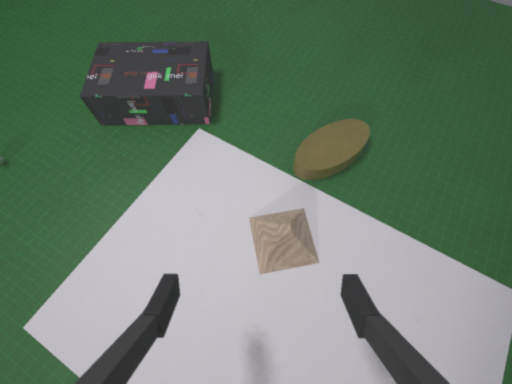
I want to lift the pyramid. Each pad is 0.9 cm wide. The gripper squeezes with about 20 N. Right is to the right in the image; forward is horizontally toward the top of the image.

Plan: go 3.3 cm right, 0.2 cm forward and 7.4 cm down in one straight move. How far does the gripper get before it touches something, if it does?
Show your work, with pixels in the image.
Path of the gripper's tip: (260, 284) to (306, 298)
Height above the table: 12.1 cm to 4.6 cm
Nothing is in the way.
Answer: All the way
